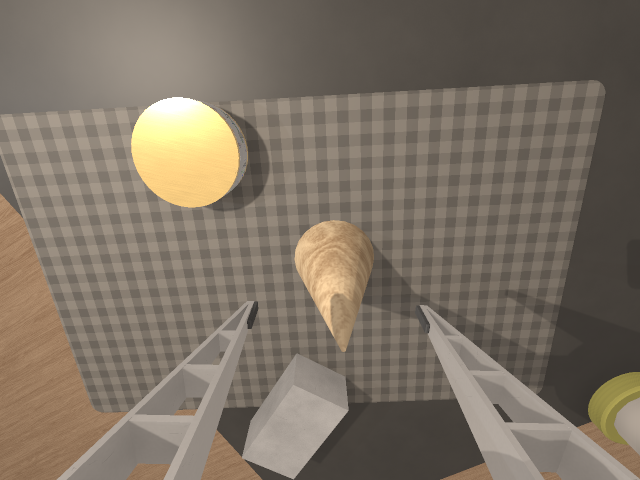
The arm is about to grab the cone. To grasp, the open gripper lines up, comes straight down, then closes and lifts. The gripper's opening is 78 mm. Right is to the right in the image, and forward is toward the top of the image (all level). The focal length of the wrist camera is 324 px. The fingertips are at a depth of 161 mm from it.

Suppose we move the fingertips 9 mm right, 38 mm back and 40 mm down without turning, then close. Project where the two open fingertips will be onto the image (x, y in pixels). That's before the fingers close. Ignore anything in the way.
(286, 325) and (406, 328)

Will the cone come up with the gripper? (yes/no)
yes
